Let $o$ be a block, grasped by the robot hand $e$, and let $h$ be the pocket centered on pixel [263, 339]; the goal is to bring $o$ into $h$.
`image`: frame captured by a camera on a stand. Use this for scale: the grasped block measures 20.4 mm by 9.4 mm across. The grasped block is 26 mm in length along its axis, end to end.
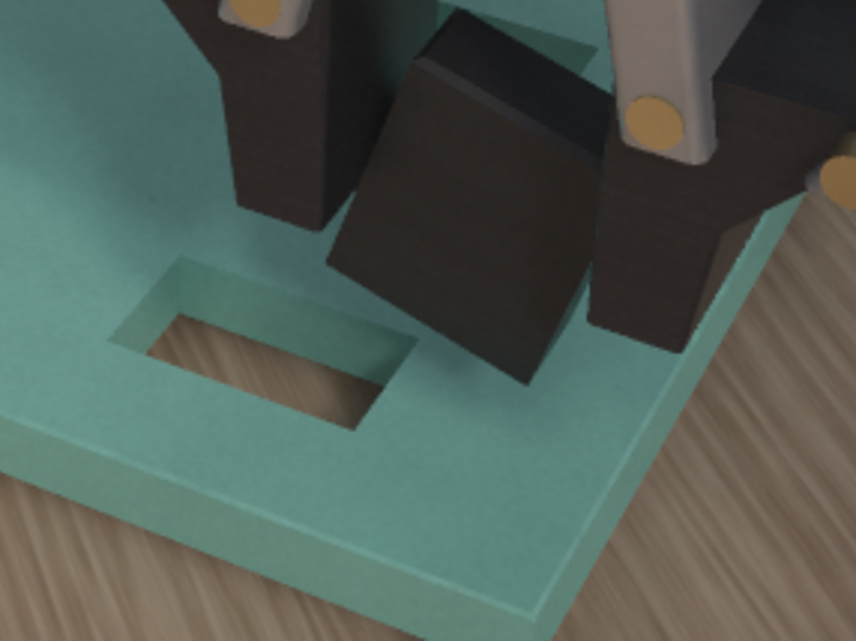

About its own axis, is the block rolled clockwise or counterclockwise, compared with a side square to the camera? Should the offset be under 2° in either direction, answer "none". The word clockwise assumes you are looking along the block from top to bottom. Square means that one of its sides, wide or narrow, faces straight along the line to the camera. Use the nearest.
Clockwise
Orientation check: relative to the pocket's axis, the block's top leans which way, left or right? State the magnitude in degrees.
Right, 15°
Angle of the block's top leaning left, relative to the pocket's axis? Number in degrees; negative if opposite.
-15
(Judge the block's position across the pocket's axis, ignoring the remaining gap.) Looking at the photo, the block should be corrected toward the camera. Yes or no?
No
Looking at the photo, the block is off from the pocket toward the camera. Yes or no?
Yes
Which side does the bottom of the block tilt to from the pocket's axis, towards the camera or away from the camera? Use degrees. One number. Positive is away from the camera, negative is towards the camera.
7
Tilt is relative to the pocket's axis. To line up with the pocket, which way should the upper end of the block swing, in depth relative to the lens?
Away from the lens
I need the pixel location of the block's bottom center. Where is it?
(444, 299)
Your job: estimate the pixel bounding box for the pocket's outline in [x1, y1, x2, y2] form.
[106, 255, 420, 431]
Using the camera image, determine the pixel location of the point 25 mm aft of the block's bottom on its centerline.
(538, 99)
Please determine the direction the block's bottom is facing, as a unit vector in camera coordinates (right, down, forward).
[-0.26, 0.77, 0.58]
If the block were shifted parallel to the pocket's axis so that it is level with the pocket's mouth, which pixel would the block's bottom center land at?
(436, 408)
